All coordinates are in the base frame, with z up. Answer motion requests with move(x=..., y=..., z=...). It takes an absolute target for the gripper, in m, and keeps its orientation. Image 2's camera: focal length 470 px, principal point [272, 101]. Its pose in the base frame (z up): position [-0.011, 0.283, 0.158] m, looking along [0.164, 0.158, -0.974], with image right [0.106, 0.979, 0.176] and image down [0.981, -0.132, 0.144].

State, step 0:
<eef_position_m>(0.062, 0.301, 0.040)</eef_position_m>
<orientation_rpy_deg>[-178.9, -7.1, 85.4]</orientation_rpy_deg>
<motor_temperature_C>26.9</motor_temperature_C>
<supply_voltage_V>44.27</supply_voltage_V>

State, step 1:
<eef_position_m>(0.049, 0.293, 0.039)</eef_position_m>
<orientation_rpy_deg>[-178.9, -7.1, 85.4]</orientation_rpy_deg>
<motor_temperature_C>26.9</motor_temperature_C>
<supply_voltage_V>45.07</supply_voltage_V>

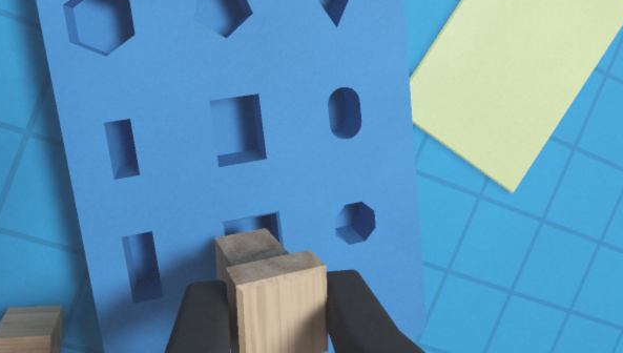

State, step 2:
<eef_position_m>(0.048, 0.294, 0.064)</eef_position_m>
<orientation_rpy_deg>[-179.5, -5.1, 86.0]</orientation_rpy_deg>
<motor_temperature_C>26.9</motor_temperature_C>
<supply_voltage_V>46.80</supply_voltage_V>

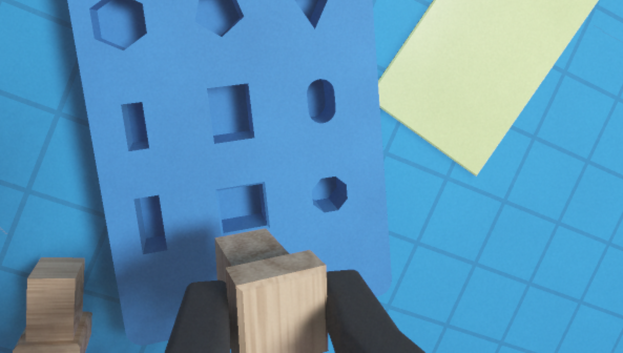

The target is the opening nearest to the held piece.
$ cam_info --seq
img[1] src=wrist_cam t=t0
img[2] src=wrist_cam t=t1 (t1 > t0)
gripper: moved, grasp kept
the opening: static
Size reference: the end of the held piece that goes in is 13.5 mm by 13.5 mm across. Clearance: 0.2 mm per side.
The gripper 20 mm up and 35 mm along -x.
move(x=0.013, y=0.294, z=0.084)
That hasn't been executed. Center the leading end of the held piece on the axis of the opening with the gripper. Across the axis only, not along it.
move(x=0.046, y=0.298, z=0.064)
